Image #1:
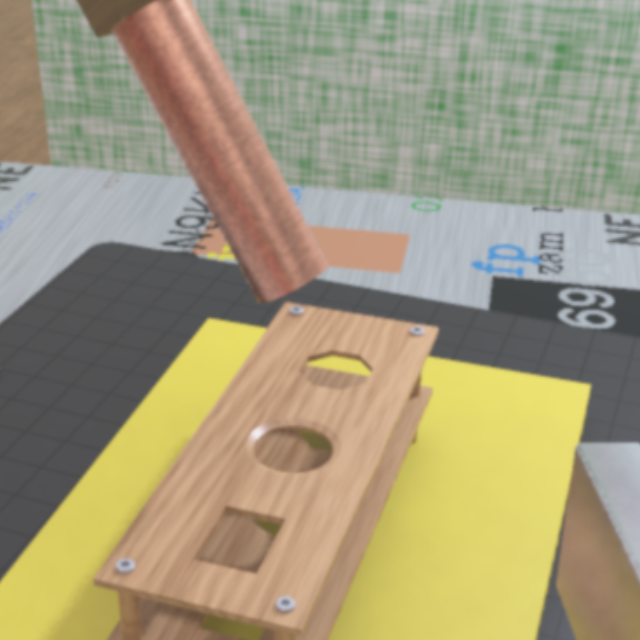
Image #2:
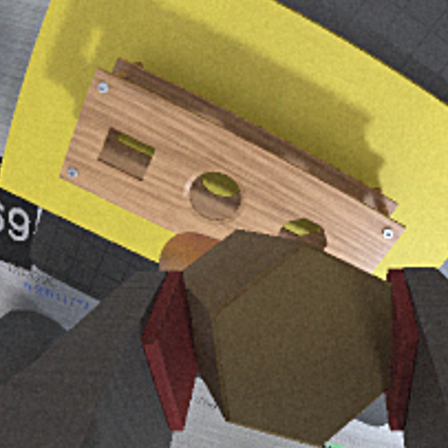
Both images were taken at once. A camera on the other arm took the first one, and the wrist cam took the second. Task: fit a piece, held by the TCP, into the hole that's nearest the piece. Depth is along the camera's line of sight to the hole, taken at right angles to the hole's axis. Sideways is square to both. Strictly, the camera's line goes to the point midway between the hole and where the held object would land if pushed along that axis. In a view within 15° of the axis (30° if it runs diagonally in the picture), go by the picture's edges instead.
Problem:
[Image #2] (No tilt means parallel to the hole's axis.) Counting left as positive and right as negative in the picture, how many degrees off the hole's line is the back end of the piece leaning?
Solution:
-10°
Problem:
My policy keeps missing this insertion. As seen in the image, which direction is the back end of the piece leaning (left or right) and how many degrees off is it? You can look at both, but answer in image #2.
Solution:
Right, 10 degrees
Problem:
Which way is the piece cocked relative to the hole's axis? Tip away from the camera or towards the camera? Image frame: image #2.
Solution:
Away
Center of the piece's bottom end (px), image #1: [293, 283]
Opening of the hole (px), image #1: [293, 445]
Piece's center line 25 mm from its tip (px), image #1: [244, 190]
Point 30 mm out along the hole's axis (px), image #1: [294, 348]
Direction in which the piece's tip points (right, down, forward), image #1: [0.47, 0.85, 0.23]
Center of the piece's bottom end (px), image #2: [189, 262]
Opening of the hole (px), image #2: [214, 197]
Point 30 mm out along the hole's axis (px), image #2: [199, 234]
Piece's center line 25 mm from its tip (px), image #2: [202, 271]
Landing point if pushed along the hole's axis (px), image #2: [215, 197]
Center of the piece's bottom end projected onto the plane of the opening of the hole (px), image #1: [292, 445]
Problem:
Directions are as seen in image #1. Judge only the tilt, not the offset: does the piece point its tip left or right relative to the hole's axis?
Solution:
Right
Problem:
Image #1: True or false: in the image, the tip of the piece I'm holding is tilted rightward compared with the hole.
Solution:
True
